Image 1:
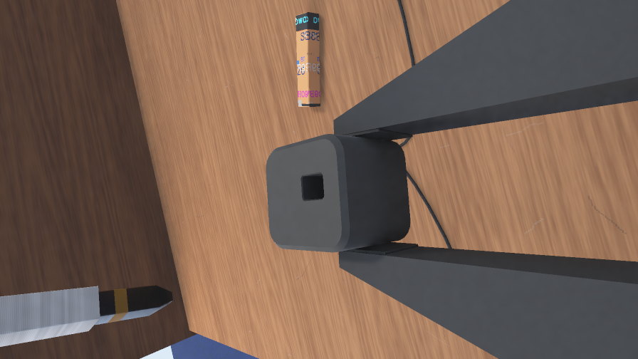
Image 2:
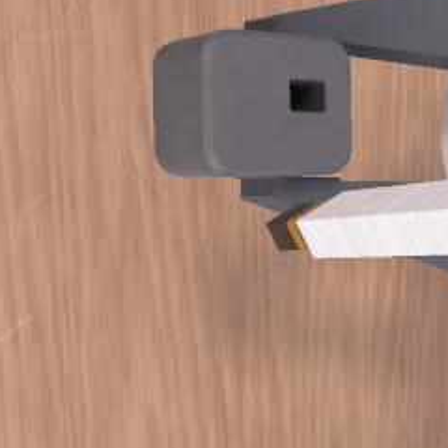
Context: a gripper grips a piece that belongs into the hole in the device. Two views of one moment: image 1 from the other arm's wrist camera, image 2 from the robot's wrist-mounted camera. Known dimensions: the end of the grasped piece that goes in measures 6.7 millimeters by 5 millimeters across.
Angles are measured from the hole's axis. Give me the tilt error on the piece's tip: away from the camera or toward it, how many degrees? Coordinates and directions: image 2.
Toward the camera, 2°
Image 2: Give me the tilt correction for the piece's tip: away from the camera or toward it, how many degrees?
Away from the camera, 2°
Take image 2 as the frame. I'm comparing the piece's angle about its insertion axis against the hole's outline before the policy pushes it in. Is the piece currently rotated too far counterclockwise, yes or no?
Yes.
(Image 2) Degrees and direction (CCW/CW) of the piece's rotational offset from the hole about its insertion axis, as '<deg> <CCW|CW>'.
26 CCW
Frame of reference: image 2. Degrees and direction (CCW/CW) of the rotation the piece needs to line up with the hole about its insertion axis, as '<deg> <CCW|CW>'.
26 CW
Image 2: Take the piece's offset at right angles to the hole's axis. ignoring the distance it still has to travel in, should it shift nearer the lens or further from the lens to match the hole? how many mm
further from the lens, 21.9 mm
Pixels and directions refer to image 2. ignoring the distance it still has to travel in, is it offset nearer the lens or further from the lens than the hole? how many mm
nearer the lens, 21.9 mm
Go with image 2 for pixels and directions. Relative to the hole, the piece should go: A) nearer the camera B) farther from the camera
B
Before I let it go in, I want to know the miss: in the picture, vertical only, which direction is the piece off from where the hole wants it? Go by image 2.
Down
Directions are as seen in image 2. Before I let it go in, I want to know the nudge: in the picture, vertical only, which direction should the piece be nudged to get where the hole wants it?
Up
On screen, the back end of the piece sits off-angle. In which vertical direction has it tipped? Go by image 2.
Up
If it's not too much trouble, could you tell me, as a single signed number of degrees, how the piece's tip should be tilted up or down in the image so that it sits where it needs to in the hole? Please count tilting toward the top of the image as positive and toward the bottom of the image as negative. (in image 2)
+4°
